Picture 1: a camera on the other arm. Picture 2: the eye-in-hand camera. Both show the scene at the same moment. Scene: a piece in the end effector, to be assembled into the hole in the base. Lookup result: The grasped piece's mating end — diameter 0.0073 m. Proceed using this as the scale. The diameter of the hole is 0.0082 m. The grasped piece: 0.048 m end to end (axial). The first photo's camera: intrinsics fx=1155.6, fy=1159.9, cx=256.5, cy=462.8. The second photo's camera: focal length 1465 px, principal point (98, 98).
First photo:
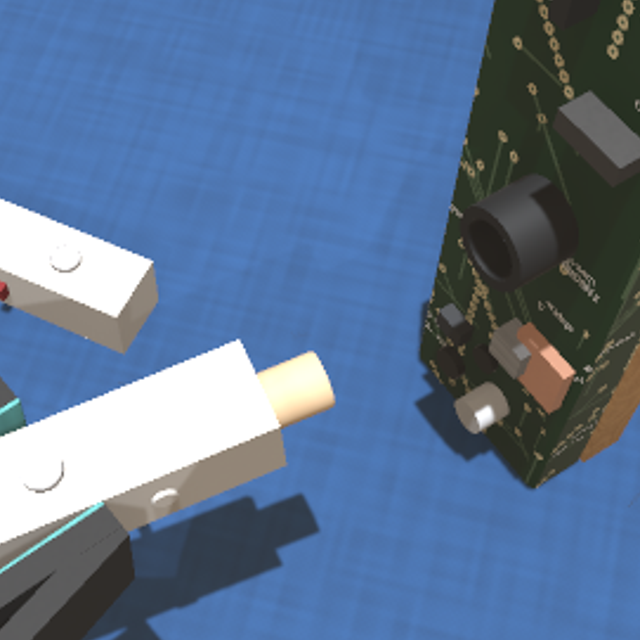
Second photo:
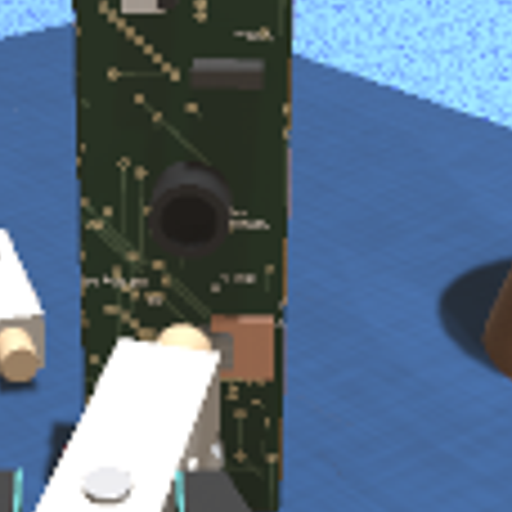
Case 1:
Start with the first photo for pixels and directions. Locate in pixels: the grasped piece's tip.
(323, 378)
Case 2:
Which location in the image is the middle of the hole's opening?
(489, 250)
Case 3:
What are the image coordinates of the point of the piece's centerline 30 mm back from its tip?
(92, 474)
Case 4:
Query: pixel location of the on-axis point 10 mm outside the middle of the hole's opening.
(423, 288)
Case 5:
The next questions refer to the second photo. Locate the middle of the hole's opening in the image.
(189, 221)
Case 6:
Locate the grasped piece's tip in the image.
(185, 348)
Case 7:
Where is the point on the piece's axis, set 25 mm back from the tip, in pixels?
(132, 473)
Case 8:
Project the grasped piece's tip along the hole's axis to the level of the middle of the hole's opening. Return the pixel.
(193, 263)
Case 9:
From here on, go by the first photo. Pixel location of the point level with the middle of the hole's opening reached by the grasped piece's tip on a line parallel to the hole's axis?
(484, 285)
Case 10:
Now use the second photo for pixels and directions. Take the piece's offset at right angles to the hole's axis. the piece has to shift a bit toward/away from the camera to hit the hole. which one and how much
toward, 6 mm
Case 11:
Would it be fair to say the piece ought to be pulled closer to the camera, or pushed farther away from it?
pulled
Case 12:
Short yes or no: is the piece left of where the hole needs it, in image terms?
No
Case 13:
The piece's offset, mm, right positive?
1 mm
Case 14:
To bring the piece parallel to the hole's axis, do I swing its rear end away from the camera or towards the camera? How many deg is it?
towards, 7°
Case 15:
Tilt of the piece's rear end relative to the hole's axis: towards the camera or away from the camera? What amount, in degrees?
away, 7°
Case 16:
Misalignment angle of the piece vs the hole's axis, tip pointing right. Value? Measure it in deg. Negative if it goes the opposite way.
10
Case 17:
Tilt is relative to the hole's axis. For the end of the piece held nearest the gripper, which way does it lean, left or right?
left
